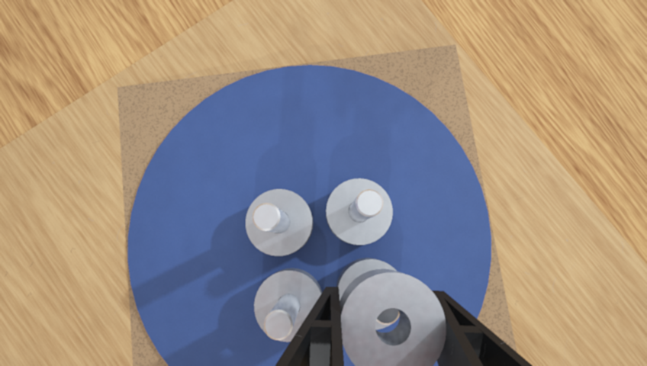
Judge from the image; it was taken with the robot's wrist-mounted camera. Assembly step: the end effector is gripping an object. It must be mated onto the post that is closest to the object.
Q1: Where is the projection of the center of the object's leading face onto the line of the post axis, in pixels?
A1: [388, 312]

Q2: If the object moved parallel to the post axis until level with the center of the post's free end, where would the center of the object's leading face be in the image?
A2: [381, 313]

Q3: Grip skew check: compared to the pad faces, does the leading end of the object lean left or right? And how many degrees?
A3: 0°

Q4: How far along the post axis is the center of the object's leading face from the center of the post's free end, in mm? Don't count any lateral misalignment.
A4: Unclear when looking along the axis: roughly 0 to 8 mm. A look from the side would settle it.

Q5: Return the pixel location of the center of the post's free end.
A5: [386, 310]

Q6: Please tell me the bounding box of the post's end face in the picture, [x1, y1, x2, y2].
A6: [373, 297, 398, 323]

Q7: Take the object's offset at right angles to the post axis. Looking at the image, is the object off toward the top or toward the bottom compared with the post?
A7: It's off toward the bottom of the image.

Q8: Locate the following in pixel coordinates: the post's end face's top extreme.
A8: [385, 297]

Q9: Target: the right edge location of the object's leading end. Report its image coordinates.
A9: [430, 316]

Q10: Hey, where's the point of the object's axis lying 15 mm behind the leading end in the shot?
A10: [391, 324]

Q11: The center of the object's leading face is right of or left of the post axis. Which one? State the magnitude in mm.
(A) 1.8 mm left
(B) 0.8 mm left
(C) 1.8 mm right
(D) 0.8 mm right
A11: A

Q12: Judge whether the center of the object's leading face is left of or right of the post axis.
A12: Left

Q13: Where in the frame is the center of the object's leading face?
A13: [383, 316]
